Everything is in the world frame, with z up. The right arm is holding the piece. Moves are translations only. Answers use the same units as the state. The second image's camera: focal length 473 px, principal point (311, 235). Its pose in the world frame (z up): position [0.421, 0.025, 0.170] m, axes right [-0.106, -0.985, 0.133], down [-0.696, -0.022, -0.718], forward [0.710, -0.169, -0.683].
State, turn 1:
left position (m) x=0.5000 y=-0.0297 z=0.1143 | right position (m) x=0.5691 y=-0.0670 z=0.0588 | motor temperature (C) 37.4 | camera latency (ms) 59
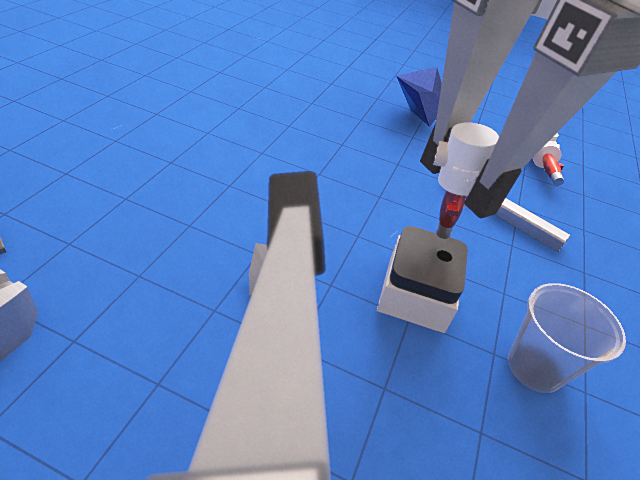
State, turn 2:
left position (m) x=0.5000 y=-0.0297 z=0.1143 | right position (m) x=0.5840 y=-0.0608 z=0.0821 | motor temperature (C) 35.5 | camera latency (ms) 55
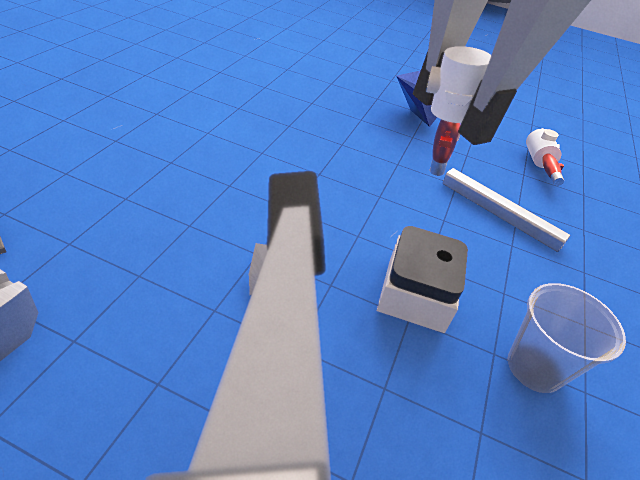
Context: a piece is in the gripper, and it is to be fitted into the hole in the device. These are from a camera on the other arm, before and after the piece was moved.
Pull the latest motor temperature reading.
35.5 C

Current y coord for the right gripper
-0.0608

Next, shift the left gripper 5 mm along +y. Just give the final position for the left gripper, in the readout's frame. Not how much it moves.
x=0.5000 y=-0.0247 z=0.1143
